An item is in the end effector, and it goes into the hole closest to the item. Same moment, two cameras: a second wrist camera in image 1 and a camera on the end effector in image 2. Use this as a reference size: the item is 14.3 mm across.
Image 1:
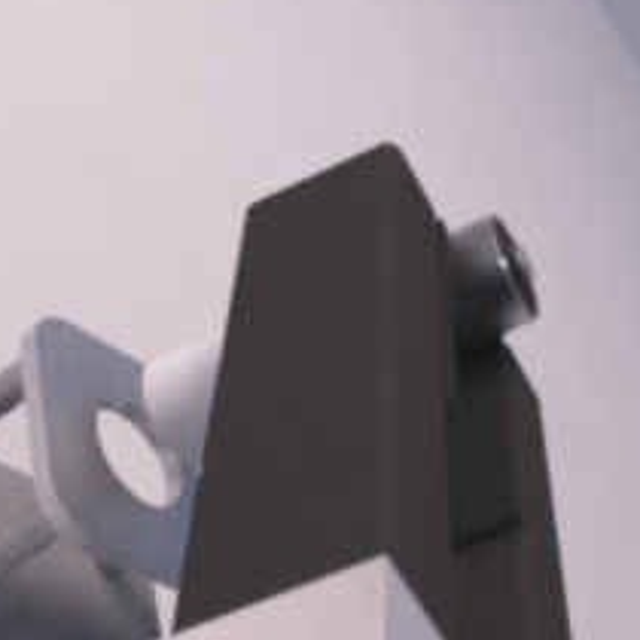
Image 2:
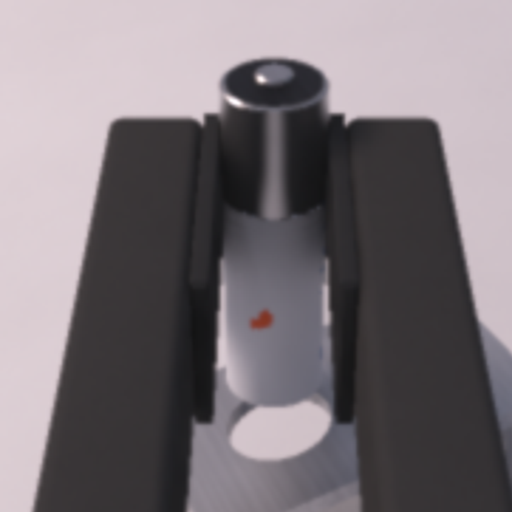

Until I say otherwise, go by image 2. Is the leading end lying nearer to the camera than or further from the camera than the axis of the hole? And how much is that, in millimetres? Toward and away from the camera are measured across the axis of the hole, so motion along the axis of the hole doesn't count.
Further, 5.2 mm
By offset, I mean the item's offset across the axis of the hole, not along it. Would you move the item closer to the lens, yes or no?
Yes
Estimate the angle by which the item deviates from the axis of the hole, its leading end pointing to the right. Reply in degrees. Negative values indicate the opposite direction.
-10
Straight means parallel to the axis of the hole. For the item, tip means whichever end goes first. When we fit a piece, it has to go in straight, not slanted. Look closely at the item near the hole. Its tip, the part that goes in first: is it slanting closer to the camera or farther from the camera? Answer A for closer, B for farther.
B
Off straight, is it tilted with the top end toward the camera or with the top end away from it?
Top toward
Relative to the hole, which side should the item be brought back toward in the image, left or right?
Left
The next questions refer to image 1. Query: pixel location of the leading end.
(170, 413)
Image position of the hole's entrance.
(140, 452)
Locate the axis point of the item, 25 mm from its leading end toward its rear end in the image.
(337, 342)
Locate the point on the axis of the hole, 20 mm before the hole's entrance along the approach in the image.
(258, 375)
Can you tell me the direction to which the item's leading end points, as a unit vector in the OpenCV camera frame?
[-0.89, 0.37, 0.25]
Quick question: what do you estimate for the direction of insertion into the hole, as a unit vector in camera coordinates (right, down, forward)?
[-0.80, 0.50, 0.33]
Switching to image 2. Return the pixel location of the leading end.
(274, 377)
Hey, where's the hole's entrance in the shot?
(278, 422)
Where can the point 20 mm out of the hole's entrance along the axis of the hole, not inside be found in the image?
(252, 316)
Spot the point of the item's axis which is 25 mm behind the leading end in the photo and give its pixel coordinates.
(274, 240)
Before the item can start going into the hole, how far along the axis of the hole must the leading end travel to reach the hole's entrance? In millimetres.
4.1 mm
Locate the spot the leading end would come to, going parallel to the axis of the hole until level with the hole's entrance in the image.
(279, 398)
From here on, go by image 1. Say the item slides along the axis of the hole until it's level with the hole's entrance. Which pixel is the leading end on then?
(146, 428)
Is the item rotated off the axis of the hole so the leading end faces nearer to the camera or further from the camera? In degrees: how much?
Nearer, 4 degrees
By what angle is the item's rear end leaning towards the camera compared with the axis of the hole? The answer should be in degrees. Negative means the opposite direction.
-4
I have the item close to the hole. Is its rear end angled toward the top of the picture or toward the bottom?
Bottom
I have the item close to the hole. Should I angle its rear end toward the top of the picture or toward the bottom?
Top
